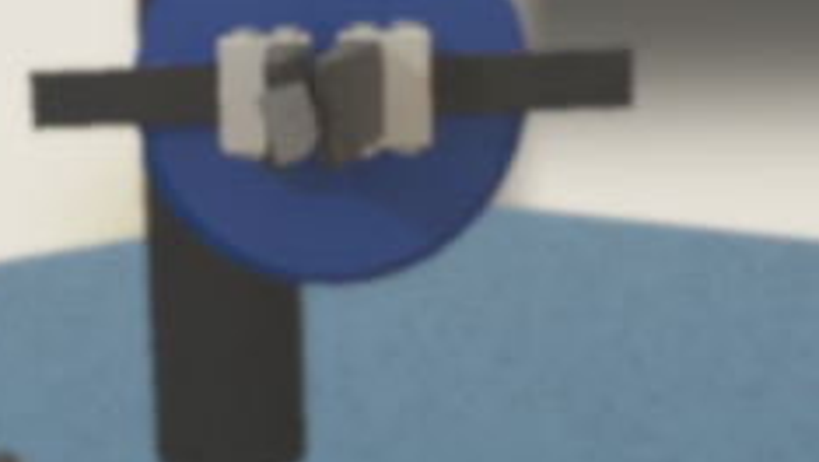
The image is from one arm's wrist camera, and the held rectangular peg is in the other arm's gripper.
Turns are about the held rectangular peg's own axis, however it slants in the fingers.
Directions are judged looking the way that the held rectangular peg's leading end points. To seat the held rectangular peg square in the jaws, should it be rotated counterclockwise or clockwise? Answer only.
counterclockwise
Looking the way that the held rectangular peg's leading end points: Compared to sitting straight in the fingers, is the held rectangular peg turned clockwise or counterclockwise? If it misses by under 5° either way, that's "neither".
clockwise
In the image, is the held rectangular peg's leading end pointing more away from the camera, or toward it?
toward
